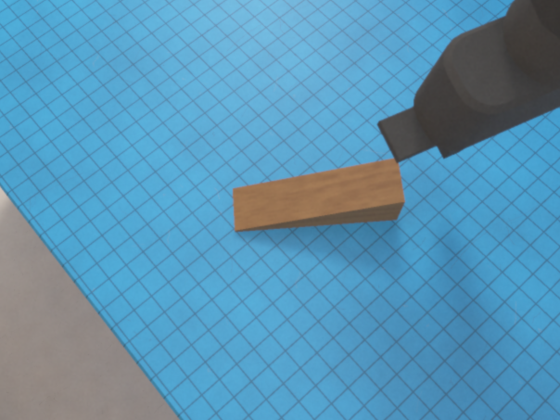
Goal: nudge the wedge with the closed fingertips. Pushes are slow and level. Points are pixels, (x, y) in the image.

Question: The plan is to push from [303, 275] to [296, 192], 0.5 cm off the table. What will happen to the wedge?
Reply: It slides, and turns clockwise by about 30° (seen from above).
